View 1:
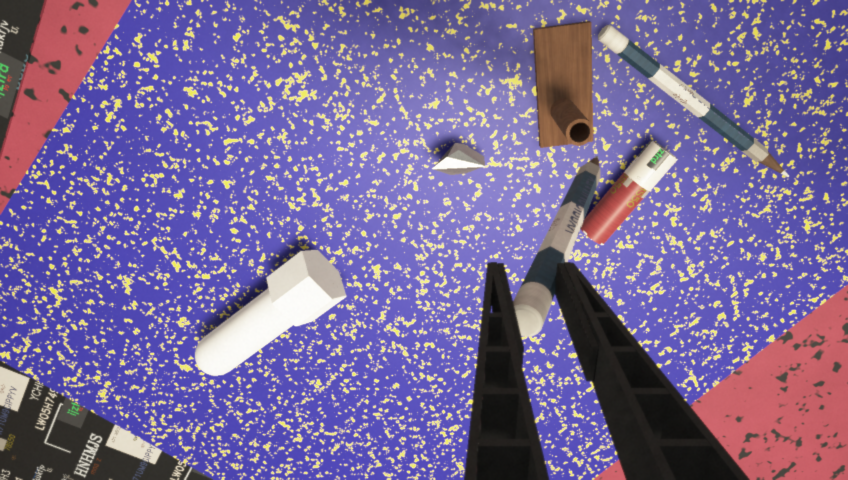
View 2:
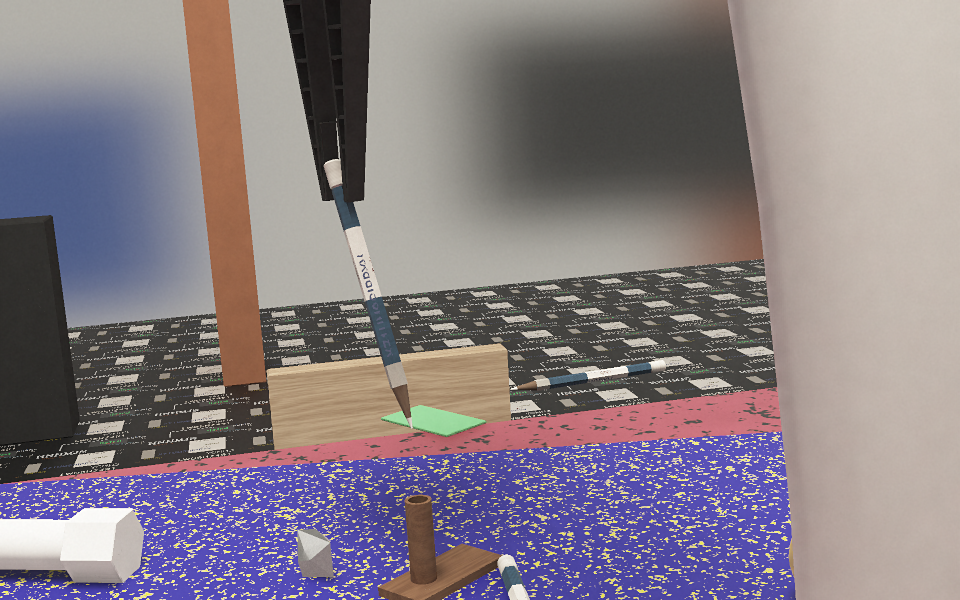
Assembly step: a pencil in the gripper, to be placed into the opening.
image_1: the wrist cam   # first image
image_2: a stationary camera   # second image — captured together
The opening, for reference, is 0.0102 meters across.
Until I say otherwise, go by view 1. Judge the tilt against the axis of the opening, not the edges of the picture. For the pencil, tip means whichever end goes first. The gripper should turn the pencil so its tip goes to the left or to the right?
So the tip goes to the left.

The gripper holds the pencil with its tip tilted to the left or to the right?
The tip is tilted to the right.

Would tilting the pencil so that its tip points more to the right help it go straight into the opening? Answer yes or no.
no
